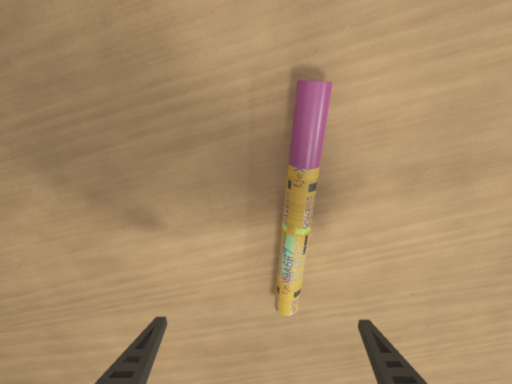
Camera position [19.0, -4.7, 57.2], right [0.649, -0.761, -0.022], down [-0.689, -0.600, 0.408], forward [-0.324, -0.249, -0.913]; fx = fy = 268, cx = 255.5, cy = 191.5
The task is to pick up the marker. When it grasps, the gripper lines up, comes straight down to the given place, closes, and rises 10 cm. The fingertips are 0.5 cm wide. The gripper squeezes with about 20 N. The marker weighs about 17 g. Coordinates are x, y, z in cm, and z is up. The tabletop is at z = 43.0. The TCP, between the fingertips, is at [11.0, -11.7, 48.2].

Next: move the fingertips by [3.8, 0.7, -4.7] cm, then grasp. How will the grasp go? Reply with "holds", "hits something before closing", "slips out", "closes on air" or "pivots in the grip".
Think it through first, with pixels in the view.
Open fingertips: [218, 210] and [374, 210]
Their height above the table: 0.5 cm
Way in: clear.
The fingers overlap it by 1.1 cm from their tips.
Width at the pads: 1.5 cm
Once gripped, the pads press on it head-on.
Weight: about 17 g
Center of mass: [297, 214], 0.1 cm horizontally from the middle of where it's gripped
The pads can hold that.
Answer: holds

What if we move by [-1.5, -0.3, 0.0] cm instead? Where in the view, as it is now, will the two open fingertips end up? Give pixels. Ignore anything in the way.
[154, 339] and [337, 342]

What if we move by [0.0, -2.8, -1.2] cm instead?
[218, 326] and [386, 329]

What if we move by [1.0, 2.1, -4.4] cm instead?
[170, 230] and [322, 231]

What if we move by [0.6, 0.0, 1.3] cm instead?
[165, 339] and [381, 342]
